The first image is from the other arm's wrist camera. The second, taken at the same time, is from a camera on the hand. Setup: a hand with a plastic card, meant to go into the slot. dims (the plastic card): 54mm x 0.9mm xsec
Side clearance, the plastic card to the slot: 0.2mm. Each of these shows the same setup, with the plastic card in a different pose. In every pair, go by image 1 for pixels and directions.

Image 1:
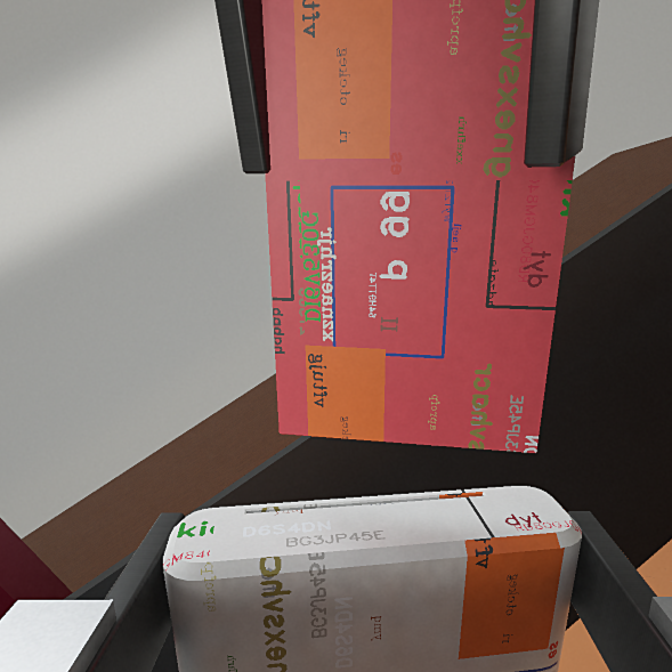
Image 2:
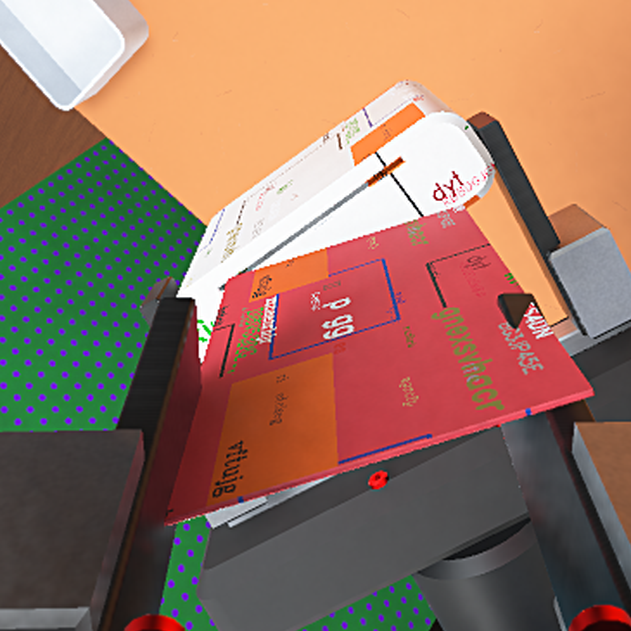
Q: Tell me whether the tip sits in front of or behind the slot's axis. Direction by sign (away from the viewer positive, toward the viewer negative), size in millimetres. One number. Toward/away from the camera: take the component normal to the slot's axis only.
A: -2.7
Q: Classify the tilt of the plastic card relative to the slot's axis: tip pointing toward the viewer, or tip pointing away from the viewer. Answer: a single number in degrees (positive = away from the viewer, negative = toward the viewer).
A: 0
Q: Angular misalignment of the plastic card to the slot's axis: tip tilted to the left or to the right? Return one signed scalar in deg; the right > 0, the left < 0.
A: 0
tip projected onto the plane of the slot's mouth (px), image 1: (400,509)
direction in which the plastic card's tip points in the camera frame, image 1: [0.00, 0.93, 0.36]
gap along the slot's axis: 16.2 mm

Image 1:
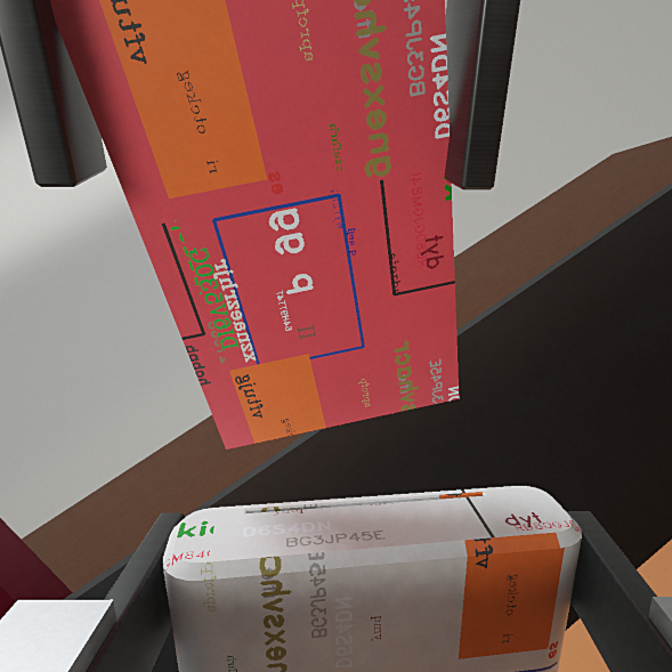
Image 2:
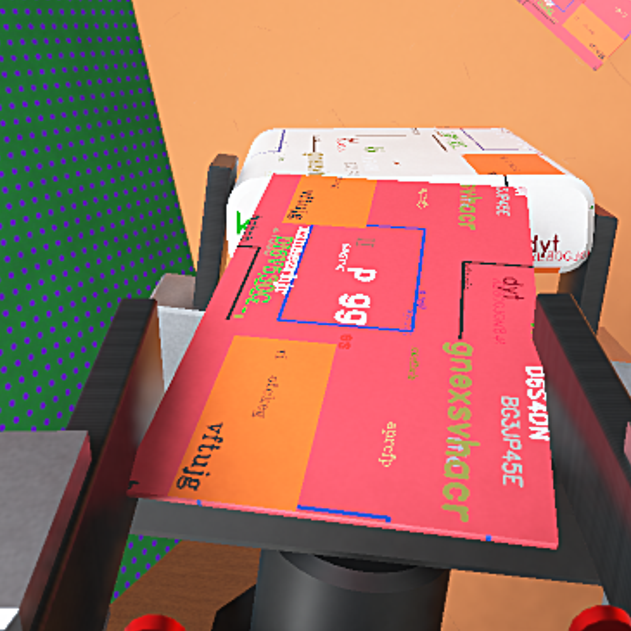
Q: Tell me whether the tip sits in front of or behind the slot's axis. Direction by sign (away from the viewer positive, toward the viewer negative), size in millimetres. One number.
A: 7.0
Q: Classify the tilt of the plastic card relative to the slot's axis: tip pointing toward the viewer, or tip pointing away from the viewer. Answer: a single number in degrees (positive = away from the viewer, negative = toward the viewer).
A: 17
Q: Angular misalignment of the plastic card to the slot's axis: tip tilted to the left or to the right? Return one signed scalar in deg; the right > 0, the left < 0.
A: 8
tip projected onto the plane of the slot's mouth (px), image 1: (344,487)
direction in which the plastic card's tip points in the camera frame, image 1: [0.14, 0.77, 0.62]
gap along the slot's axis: 16.4 mm

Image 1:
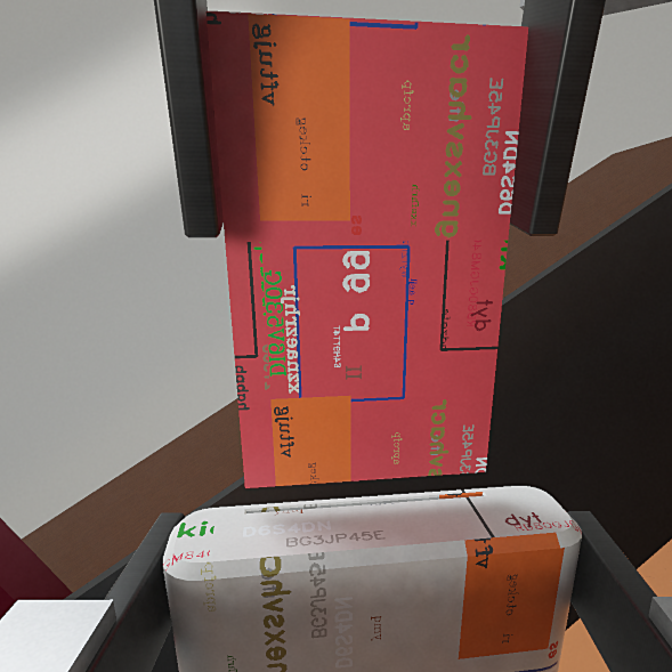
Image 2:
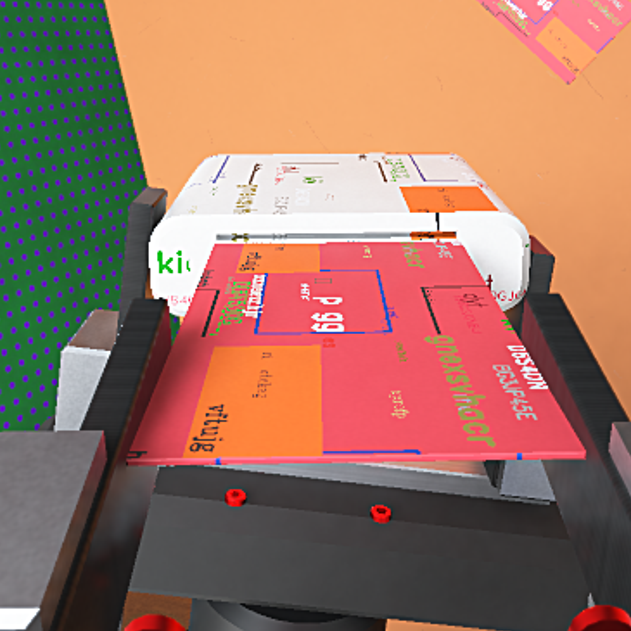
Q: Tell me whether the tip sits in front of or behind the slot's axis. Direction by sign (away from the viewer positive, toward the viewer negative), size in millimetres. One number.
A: 0.0
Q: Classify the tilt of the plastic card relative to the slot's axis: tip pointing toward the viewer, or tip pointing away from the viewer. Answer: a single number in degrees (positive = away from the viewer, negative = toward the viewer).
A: 0
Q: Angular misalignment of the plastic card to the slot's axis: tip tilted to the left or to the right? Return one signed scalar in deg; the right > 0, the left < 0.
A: 0
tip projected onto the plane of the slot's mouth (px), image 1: (368,502)
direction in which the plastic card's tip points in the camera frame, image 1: [0.00, 0.93, 0.36]
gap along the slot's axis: 5.8 mm
